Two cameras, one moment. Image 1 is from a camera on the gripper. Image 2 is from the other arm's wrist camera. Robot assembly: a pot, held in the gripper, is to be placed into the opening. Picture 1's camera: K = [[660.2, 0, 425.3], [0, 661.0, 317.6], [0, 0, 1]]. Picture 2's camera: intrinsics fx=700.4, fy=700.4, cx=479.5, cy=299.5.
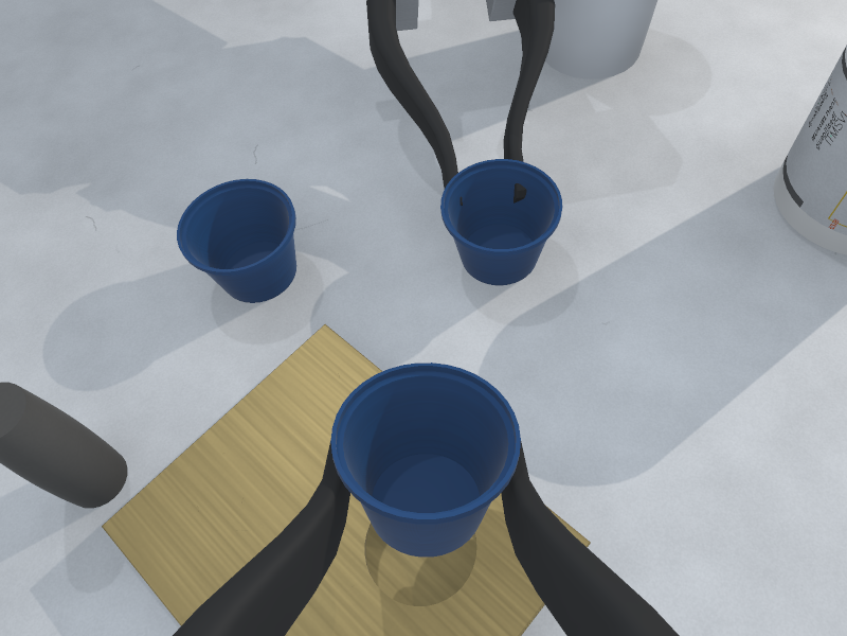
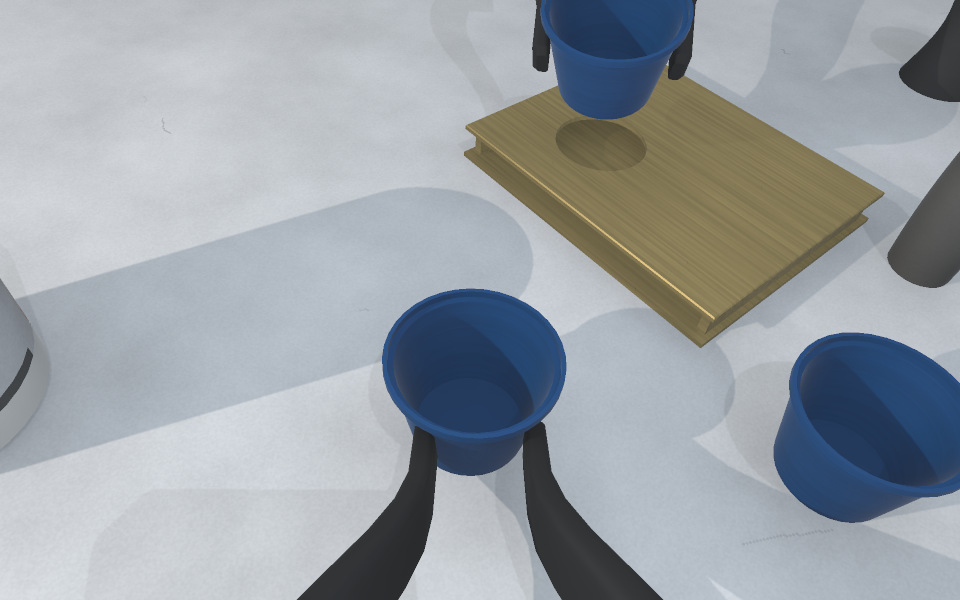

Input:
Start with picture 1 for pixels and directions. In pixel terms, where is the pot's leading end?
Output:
(425, 501)

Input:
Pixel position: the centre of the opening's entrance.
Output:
(420, 545)

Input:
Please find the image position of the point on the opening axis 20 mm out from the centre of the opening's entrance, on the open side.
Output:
(414, 527)

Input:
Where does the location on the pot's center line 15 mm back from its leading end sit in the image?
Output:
(425, 468)

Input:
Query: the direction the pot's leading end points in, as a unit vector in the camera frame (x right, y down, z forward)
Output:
[0.00, 0.72, 0.70]

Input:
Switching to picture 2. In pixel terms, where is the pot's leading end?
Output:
(605, 83)

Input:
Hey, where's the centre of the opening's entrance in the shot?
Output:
(601, 142)

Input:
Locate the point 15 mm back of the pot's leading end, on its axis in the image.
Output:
(610, 46)

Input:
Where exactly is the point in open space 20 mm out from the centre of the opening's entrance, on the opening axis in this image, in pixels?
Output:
(612, 91)

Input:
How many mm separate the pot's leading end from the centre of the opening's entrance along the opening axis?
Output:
25.3 mm

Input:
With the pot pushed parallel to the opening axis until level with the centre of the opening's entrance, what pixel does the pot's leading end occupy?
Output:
(590, 149)

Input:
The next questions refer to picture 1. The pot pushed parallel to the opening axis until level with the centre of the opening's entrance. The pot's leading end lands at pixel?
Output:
(432, 526)

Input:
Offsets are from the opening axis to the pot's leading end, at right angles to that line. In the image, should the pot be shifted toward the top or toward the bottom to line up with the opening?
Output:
Toward the bottom

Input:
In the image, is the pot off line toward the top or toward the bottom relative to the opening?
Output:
Toward the top

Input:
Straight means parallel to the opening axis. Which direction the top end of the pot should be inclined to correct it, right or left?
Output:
It should be inclined to the left.

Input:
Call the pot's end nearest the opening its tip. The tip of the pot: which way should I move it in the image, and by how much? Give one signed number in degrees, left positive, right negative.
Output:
-4°

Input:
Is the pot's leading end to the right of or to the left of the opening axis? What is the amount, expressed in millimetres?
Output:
3.3 mm right

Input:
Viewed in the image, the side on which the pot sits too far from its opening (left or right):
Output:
Right

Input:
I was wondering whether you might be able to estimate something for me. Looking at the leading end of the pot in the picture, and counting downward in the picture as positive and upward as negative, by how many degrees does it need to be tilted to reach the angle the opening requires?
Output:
-14°

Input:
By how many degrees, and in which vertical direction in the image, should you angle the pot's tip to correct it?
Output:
14° up
